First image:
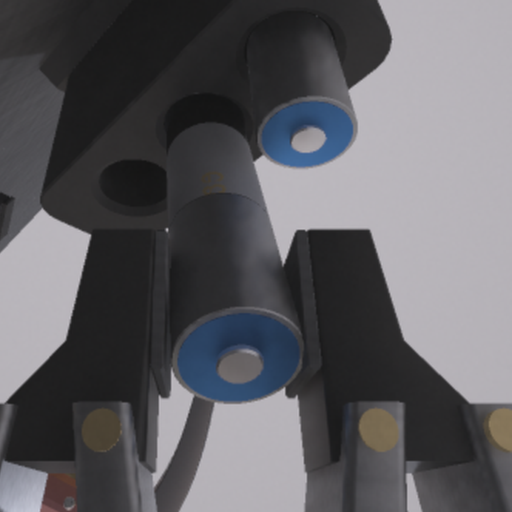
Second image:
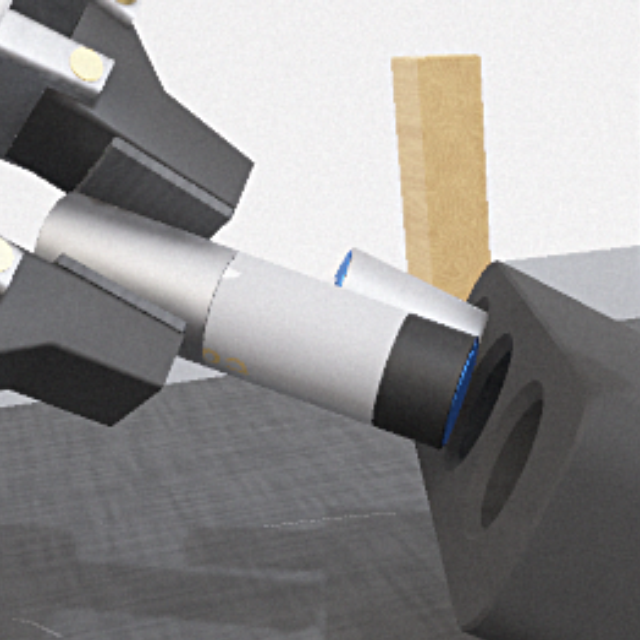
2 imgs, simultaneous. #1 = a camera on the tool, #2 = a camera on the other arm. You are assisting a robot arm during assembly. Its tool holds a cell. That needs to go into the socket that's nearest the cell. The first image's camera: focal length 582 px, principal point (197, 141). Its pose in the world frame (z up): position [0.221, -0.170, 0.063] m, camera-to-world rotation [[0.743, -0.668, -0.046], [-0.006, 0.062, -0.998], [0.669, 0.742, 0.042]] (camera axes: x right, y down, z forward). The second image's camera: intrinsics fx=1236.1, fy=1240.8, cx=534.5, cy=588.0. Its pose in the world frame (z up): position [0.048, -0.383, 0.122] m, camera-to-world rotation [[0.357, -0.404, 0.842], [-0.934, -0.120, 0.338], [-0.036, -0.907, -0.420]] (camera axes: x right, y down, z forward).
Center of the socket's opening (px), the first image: (204, 129)
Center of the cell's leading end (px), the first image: (205, 136)
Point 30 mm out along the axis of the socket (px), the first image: (206, 234)
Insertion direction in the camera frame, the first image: [-0.01, -0.71, 0.71]
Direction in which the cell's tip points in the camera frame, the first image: [-0.06, -0.47, 0.88]
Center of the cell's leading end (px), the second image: (461, 394)
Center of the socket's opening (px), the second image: (477, 402)
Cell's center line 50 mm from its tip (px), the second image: (152, 284)
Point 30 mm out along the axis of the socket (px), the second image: (295, 316)
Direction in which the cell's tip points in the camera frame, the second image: [0.94, 0.33, 0.03]
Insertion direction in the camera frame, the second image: [0.87, 0.37, 0.32]
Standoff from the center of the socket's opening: 0.0027 m
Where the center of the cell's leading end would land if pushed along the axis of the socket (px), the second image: (476, 401)
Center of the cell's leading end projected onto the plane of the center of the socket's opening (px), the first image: (205, 128)
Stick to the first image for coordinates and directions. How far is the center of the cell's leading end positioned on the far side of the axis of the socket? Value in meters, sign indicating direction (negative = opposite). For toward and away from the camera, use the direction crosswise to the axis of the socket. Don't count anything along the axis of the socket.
-0.0003
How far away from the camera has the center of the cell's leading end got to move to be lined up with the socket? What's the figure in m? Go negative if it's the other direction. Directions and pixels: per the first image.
0.0003
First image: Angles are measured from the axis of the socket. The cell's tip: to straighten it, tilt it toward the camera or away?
Toward, by 17°.
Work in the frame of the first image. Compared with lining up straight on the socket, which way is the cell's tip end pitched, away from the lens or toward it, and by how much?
Away from the lens, 17°
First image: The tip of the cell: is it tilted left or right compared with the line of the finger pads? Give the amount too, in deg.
Left, 3°
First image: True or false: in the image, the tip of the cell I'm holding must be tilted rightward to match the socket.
True
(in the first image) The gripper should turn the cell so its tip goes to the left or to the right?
So the tip goes to the right.
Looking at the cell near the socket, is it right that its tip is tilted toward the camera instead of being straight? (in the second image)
Yes
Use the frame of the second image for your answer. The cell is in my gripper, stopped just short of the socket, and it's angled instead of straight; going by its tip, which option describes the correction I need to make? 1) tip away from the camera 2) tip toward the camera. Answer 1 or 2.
1
